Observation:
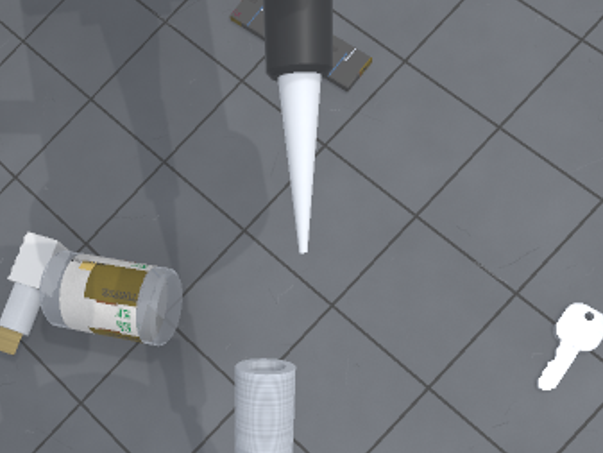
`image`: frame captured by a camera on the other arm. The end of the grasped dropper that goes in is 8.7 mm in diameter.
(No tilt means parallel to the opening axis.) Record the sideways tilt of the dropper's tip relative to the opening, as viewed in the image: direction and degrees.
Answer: Right, 4°
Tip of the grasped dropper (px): (303, 252)
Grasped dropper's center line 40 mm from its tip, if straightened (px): (311, 45)

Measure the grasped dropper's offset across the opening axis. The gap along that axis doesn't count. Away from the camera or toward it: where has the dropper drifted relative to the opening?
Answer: Away from it
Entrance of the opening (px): (265, 366)

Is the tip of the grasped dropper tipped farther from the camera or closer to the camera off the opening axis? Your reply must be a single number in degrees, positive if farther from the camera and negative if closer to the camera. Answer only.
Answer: 1
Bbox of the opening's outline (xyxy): [245, 360, 285, 371]
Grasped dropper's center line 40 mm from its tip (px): (298, 45)
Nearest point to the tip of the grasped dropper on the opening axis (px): (268, 253)
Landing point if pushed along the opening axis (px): (299, 363)
